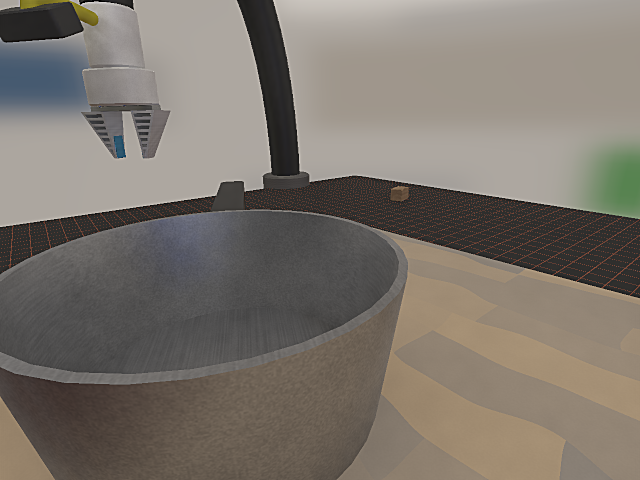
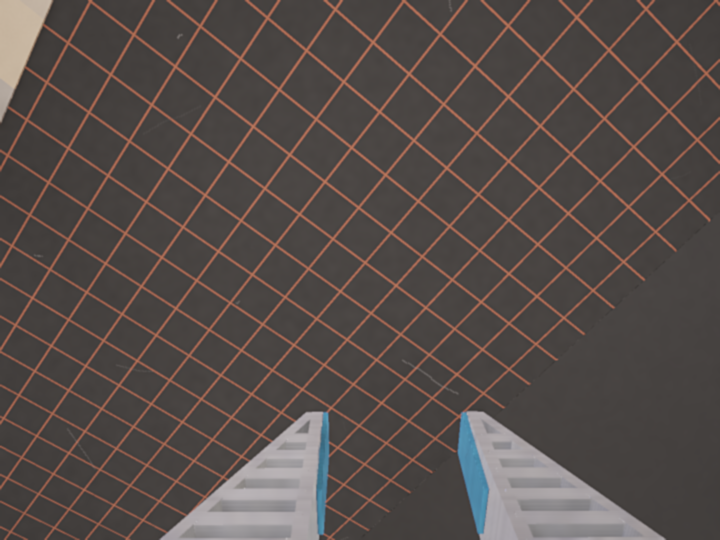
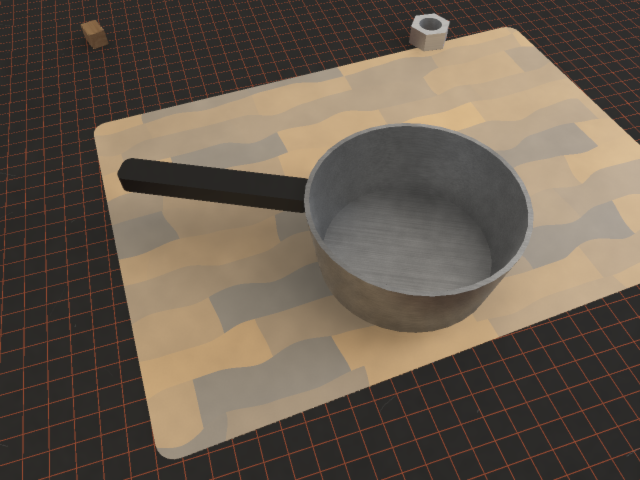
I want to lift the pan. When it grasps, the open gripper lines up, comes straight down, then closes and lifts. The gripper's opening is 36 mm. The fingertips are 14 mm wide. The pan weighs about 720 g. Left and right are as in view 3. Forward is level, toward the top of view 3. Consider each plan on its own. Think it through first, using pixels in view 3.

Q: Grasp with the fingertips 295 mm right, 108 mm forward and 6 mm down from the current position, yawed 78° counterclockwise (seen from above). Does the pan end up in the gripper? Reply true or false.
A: Open fingertips: (291, 140) and (324, 164)
Their height above the table: 71 mm
Way in: clear.
Between the pads: nothing. They close 4 mm short of it.
Answer: false

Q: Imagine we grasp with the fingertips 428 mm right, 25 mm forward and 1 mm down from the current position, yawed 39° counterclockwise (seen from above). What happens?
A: Open fingertips: (503, 214) and (520, 258)
Their height above the table: 76 mm
Way in: clear.
Between the pads: nothing. They close 9 mm short of it.
Answer: The fingers miss it, and close on air.
